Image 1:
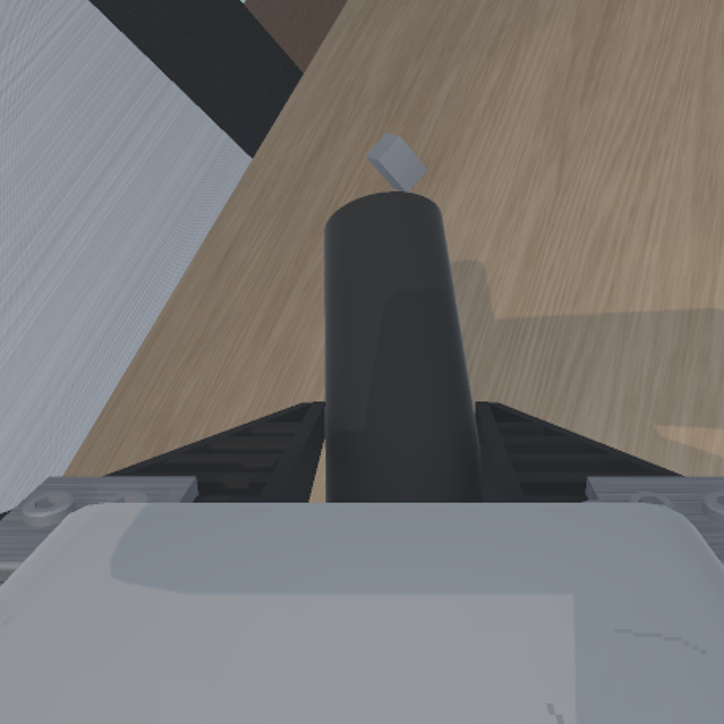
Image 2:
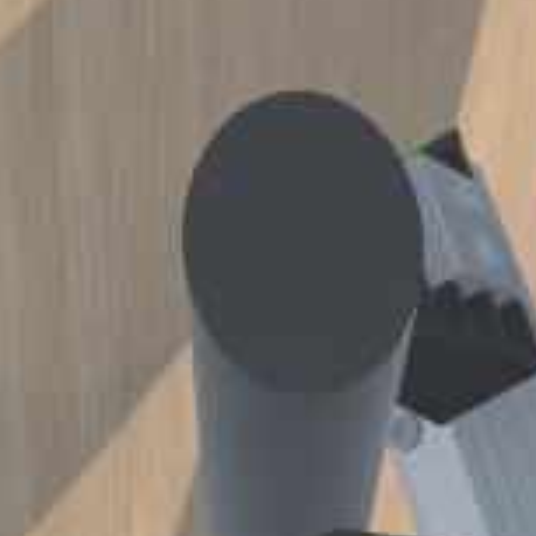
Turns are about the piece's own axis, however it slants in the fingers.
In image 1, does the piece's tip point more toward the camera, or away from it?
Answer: away

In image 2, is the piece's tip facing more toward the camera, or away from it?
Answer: toward

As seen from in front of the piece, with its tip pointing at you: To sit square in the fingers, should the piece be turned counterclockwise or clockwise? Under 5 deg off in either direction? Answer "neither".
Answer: counterclockwise
